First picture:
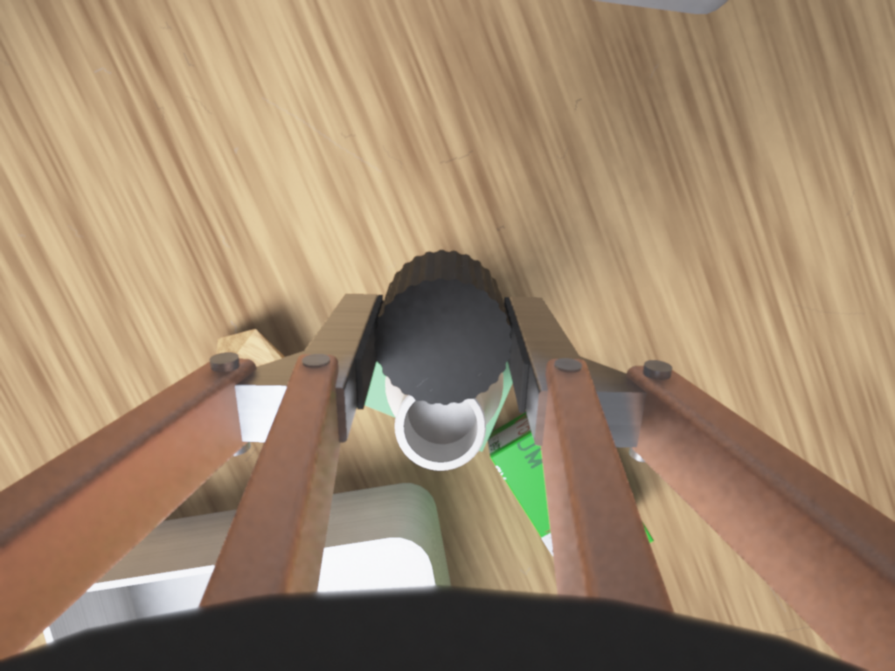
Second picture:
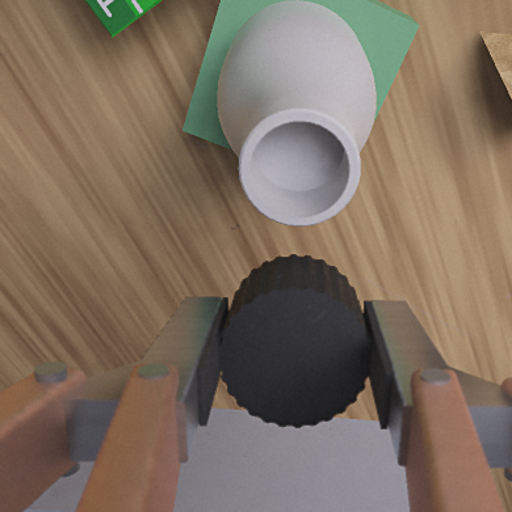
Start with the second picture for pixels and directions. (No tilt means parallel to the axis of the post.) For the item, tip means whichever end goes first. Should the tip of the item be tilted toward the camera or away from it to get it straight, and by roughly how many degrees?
Toward the camera, 14°
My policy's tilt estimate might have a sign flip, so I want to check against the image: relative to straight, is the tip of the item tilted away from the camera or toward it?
The tip is tilted away from the camera.
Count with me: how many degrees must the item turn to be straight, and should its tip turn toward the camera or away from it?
14 degrees, toward the camera.
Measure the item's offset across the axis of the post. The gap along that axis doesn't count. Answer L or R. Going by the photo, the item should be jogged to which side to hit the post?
R
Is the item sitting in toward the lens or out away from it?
out
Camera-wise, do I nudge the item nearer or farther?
nearer
